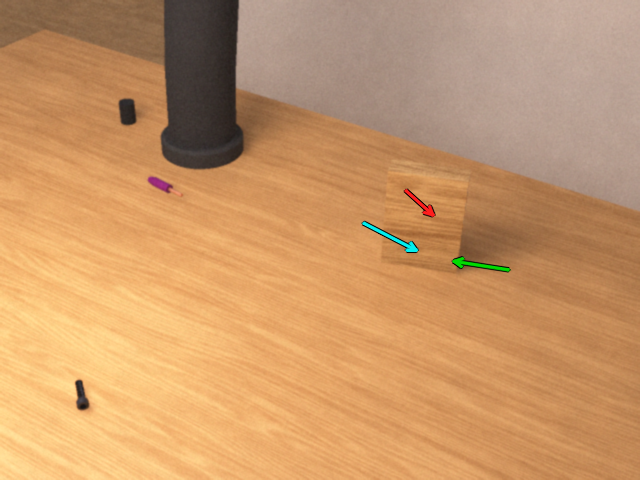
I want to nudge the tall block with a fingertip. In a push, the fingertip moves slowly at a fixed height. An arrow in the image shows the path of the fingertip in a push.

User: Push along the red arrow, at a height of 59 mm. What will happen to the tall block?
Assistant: It starts to tip over.
